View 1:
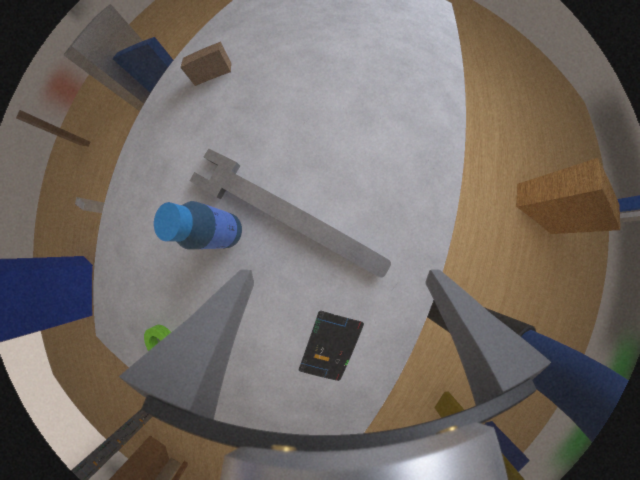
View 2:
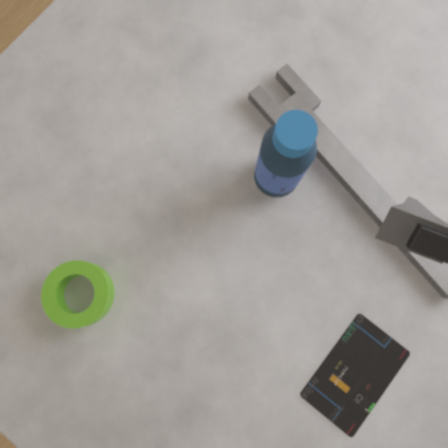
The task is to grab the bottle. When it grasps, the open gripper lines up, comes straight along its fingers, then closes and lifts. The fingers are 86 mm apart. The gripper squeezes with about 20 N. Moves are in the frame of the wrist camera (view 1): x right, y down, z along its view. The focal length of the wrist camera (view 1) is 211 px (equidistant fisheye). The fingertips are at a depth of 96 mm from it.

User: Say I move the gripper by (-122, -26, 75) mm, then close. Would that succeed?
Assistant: Yes.
